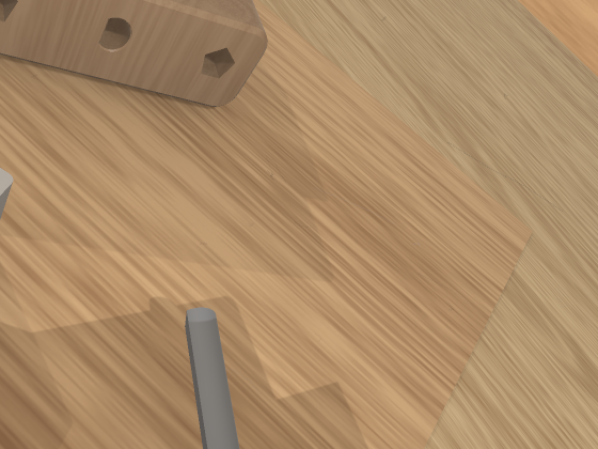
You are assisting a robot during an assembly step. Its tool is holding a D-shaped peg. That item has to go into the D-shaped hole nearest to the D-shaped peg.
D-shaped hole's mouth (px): (114, 35)
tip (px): (196, 317)
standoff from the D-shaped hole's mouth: 76.9 mm
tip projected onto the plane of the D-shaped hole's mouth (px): (136, 55)
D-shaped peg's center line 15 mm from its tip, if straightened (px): (213, 390)

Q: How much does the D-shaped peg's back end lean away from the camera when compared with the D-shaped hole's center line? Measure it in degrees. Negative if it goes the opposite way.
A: 0

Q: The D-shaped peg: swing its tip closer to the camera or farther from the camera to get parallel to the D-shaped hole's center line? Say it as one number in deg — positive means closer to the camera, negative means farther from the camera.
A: 0

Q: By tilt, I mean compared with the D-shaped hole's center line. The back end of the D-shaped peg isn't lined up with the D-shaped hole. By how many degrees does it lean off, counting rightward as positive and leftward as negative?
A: -3°

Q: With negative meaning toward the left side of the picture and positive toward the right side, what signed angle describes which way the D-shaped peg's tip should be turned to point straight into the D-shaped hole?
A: -3°

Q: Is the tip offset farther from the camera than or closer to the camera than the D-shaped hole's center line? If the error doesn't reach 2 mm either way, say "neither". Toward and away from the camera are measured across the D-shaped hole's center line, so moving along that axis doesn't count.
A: farther

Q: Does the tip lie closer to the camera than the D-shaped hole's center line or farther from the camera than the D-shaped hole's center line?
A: farther

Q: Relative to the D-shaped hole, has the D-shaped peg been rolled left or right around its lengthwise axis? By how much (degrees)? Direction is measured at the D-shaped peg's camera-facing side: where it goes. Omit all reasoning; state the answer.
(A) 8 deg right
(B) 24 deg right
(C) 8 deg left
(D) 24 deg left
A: D

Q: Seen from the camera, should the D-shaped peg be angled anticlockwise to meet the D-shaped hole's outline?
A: No
